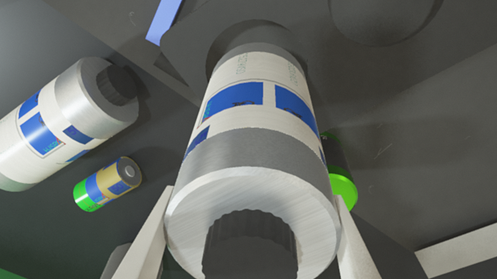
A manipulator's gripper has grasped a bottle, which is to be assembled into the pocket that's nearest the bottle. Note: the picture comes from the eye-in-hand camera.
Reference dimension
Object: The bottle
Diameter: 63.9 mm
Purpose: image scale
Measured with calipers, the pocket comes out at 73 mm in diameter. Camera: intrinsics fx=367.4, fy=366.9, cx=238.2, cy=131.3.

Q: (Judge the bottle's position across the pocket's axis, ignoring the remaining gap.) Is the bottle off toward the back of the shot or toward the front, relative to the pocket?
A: Toward the back
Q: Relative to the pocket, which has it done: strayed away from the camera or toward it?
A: away
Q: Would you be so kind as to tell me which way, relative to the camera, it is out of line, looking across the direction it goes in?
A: Away from the camera
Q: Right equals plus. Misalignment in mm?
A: 1.7 mm
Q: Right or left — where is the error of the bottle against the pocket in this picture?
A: Right
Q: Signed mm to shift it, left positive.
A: 1.7 mm
